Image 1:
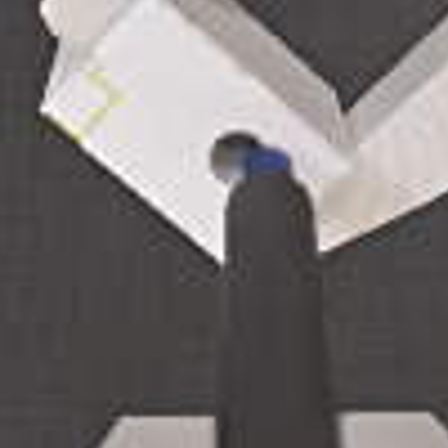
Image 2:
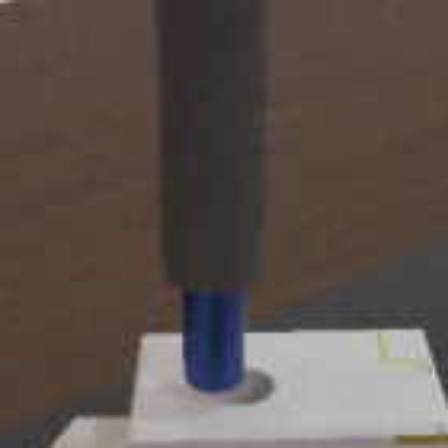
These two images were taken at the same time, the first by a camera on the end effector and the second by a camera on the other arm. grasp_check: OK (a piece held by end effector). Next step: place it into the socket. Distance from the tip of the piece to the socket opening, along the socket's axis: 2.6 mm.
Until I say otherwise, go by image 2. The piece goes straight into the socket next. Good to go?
Not yet. Shift the piece 3.0 mm right and 2.3 mm to the far side. Then push it straight in.

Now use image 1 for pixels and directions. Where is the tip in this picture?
[267, 169]

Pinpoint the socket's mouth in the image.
[238, 159]

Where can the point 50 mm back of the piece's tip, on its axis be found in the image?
[275, 366]

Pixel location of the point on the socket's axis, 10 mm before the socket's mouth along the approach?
[240, 189]

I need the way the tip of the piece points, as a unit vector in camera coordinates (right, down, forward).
[0.02, -0.43, 0.90]

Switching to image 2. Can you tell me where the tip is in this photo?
[214, 377]

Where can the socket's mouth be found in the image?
[240, 385]

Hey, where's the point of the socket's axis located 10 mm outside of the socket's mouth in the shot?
[239, 309]

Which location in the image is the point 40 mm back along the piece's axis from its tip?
[210, 20]

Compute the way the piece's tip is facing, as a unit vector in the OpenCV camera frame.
[-0.01, 0.89, 0.45]

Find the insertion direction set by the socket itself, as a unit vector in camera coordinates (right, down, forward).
[0.01, 0.88, 0.48]

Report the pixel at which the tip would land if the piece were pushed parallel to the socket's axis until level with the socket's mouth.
[214, 397]

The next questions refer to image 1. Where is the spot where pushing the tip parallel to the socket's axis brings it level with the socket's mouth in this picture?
[267, 161]
